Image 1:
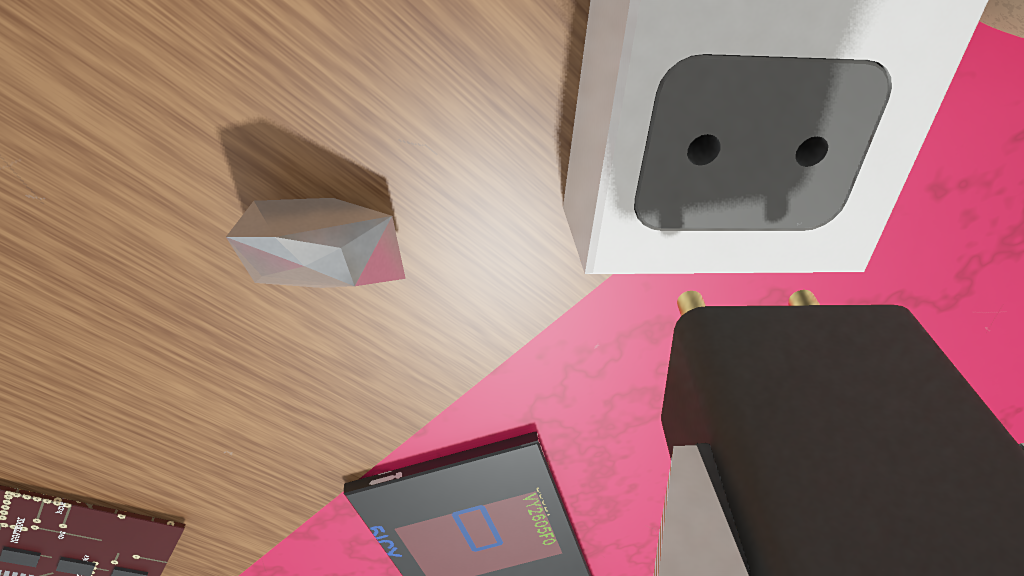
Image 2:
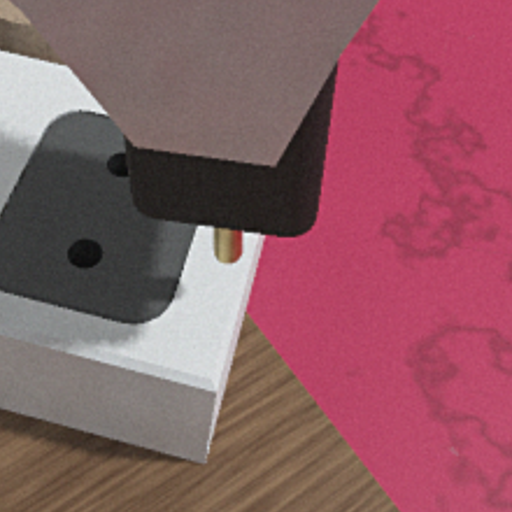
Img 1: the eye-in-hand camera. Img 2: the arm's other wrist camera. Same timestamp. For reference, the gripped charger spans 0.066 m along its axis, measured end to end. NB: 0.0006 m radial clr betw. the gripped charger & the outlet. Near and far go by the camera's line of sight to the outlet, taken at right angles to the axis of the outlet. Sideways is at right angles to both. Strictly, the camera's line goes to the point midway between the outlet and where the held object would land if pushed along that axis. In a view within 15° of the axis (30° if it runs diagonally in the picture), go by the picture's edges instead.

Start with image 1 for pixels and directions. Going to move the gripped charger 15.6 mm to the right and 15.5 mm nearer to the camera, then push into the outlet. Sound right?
No. Swing the gripped charger's back end 2.6 degrees to the right and 6.9 degrees further from the camera, pivoting on its tip. Twist it 4.4 degrees clockwise, as seen from its back end. Then make that move, and push it straight in.
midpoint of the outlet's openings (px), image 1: (758, 150)
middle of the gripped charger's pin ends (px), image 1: (744, 299)
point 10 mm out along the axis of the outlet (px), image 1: (783, 180)
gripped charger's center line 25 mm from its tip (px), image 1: (793, 399)
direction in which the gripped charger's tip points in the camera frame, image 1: [0.00, -0.55, 0.83]
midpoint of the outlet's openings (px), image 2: (104, 207)
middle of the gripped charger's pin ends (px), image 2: (238, 198)
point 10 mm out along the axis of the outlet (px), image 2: (105, 168)
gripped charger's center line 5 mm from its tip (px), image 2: (238, 180)
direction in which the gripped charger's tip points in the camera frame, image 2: [-0.02, 0.67, 0.74]
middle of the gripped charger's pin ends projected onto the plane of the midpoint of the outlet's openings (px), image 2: (231, 243)
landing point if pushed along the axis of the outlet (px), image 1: (720, 259)

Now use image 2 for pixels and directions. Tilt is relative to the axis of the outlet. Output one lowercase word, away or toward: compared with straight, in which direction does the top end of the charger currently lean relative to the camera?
toward

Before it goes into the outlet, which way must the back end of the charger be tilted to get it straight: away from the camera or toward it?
The back end must be tilted 5.7° away from the camera.
